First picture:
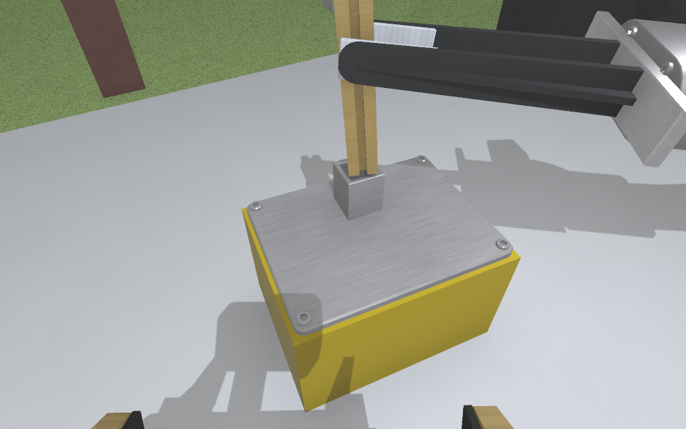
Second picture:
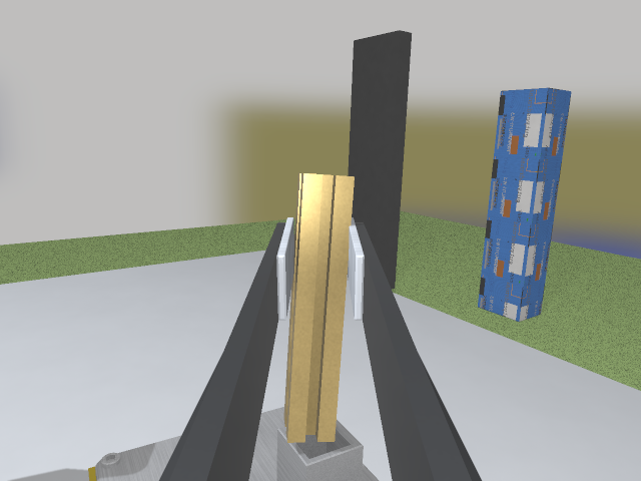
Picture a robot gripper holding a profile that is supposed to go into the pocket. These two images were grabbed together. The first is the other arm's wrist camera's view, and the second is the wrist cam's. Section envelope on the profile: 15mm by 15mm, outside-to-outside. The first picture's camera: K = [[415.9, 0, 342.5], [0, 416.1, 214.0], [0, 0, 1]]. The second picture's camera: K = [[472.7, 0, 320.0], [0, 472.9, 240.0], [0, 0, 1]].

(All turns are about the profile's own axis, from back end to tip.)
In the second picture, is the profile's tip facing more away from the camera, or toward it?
Away

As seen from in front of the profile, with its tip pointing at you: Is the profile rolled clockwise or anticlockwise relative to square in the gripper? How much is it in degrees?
Clockwise, 9°

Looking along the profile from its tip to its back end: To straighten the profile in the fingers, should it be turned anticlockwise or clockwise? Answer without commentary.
Anticlockwise

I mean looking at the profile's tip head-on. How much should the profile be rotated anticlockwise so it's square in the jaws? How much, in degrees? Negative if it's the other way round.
+9
